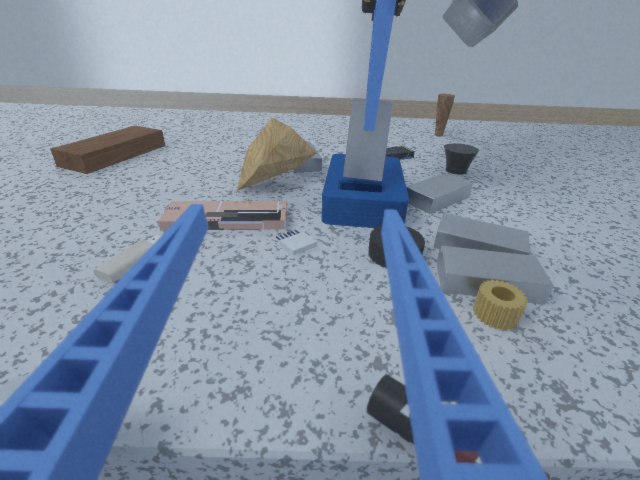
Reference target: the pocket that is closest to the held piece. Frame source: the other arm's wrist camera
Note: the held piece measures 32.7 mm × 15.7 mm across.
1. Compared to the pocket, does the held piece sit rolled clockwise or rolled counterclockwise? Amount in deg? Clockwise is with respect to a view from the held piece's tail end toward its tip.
1 degree counterclockwise
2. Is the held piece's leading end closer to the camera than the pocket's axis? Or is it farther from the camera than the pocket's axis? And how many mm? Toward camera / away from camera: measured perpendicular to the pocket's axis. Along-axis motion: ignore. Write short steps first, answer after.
Tip at (362,178), pocket at (361,185)
Gap along the axis ≈ 6.2 mm
Pushed straight in, it lands at (361,185)
Its miss has a component of 0.4 px farther from the camera
Scale that way ≈ 0.46 px/mm
Offset = 0.4 / 0.46 = 0.9 mm
=> 0.9 mm farther
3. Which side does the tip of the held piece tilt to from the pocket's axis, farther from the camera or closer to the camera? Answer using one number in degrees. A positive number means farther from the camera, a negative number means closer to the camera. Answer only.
-18
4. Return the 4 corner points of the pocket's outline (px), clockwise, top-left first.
(341,180), (381,182), (382,191), (339,188)
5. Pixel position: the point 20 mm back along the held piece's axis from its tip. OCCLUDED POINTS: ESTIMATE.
(365,154)
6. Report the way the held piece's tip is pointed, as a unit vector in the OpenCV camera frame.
[-0.11, 0.97, 0.23]
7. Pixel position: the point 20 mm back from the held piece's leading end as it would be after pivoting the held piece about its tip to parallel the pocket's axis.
(364,156)
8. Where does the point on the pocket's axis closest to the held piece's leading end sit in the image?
(362,179)
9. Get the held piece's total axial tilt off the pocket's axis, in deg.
18
